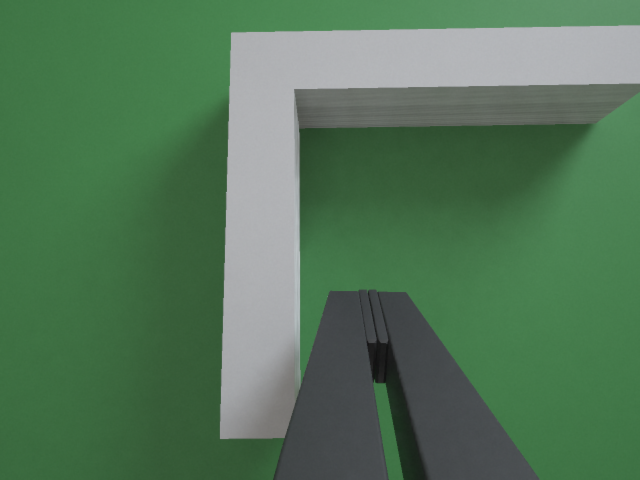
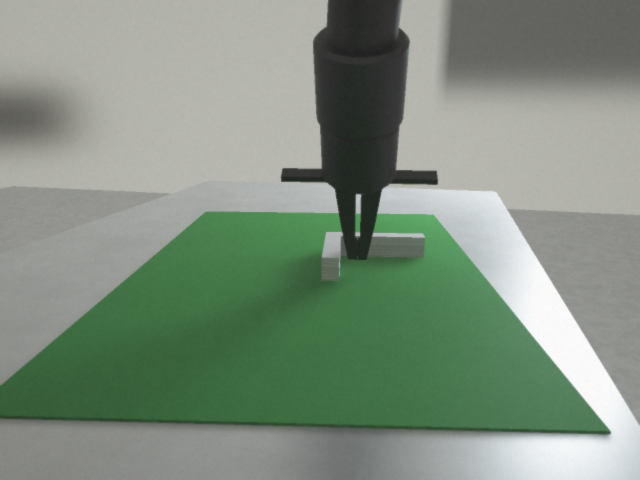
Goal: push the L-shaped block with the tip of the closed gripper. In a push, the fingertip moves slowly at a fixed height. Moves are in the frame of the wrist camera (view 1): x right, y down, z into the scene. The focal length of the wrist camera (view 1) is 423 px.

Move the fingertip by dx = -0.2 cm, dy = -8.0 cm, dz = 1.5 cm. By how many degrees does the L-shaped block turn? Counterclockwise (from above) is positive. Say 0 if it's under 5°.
0

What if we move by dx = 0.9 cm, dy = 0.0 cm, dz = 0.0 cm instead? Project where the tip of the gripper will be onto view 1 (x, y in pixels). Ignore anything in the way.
(403, 307)
